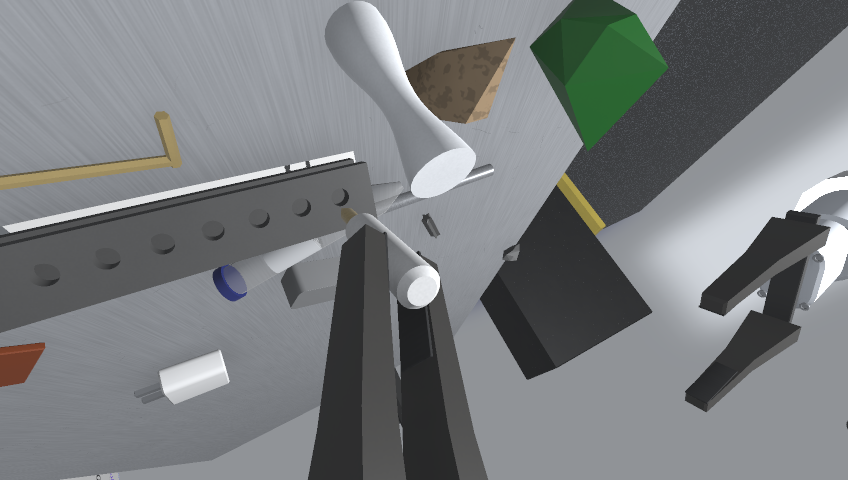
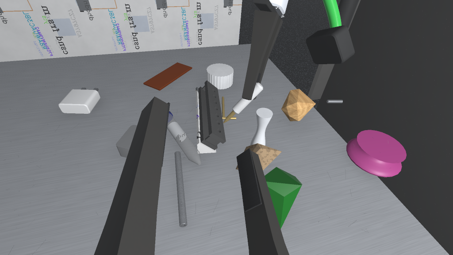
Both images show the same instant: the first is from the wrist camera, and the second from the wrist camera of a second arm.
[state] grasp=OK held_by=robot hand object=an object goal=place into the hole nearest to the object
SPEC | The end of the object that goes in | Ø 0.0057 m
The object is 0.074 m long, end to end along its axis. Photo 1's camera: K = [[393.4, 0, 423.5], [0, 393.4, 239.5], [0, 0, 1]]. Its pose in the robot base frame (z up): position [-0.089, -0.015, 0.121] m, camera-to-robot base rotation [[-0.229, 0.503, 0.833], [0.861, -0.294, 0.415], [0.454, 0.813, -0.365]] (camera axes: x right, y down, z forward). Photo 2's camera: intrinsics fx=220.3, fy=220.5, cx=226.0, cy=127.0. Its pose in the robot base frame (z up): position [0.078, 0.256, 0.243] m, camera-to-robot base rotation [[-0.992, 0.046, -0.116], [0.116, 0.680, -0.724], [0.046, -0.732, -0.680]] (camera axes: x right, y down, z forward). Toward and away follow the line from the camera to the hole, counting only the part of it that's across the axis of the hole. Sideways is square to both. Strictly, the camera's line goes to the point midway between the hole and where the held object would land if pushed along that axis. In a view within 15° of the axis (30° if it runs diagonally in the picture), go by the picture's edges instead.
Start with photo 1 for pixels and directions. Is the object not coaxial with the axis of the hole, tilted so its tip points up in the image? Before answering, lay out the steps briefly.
Tip at (342, 208)
50 mm back along its center line: (387, 255)
If it were straight, that would be at (394, 240)
The difference has a component of 16.1 px down in the image
At about 3.33 px/mm, that's 16.1 / 3.33 = 4.8 mm
Its rear end leans asin(4.8 / 50) = 6° that way, so its tip points up in the image
Answer: yes
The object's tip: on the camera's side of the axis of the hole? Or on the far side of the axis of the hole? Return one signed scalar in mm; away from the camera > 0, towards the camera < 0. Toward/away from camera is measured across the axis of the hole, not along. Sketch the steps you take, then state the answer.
Photo 1: tip at (342, 208), hole at (340, 197)
Photo 2: tip at (223, 123), hole at (218, 130)
Let g be the gap along the axis, d the offset away from photo 1's camera, and s the offset downward in photo 1
s ≈ 3.8 mm
In photo 1 it looks 2.8 mm out along the axis: 0.34 g + 0.94 d - 0.03 s = 2.8
In photo 2 it looks 11.2 mm out along the axis: 0.89 g - 0.45 d + 0.06 s = 11.2
Solving: g = 11.7 mm, d = -1.1 mm
Answer: -1.1
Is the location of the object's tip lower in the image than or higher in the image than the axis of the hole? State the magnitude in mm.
3.8 mm lower
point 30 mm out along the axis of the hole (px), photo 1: (365, 211)
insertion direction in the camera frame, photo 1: [-0.49, -0.26, 0.83]
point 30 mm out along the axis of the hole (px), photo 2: (234, 117)
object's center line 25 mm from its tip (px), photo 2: (235, 111)
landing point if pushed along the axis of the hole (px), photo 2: (217, 127)
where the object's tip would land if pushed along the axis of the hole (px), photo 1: (333, 203)
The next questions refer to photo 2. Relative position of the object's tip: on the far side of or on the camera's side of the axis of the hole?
far side
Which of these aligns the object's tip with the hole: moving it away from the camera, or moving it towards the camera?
towards
